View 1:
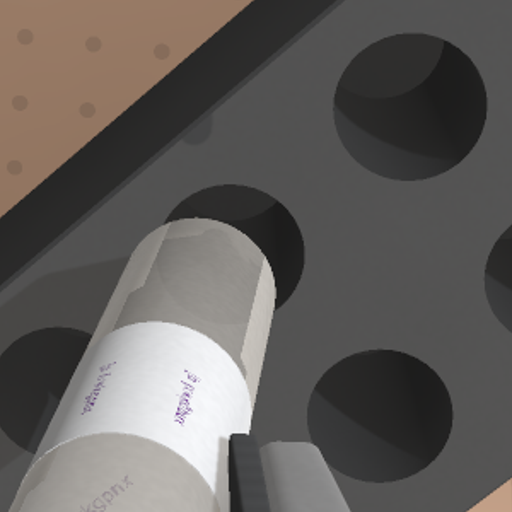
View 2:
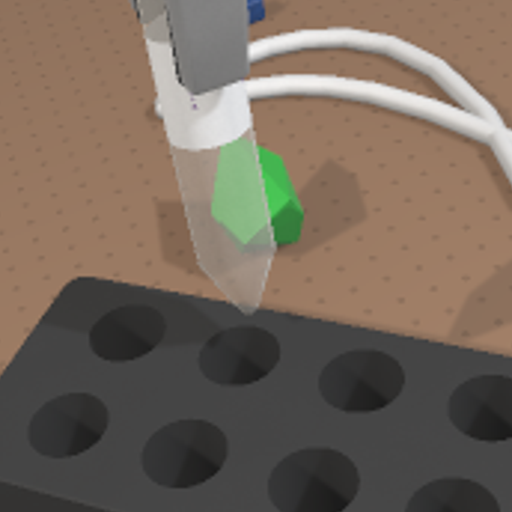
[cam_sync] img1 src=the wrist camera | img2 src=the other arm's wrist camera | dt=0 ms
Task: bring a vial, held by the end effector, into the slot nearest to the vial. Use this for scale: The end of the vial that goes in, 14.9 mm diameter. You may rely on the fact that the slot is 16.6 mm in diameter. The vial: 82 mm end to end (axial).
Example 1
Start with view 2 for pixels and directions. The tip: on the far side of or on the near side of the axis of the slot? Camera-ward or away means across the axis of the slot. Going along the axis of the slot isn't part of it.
far side

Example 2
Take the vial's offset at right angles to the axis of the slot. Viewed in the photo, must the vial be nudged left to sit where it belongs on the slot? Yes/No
Yes

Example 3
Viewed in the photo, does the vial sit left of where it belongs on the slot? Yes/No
No

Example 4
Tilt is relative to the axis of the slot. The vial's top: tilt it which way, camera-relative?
Toward the camera.

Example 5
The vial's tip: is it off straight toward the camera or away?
Toward, by 6°.

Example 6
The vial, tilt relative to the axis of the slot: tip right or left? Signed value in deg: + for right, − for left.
1
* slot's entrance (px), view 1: [230, 255]
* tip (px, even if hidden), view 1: [214, 245]
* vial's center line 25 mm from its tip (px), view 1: [183, 335]
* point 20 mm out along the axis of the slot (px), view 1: [230, 324]
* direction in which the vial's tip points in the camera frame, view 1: [0.15, -0.24, 0.96]
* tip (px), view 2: [248, 307]
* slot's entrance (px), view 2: [239, 355]
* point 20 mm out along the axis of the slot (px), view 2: [223, 280]
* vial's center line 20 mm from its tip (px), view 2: [229, 223]
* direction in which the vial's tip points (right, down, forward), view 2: [0.05, 0.71, 0.70]
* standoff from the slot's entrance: 9.2 mm
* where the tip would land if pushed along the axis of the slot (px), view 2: [255, 341]
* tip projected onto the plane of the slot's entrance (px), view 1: [215, 217]

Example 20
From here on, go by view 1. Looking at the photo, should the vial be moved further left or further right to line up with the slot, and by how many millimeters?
Further right, 1.8 mm
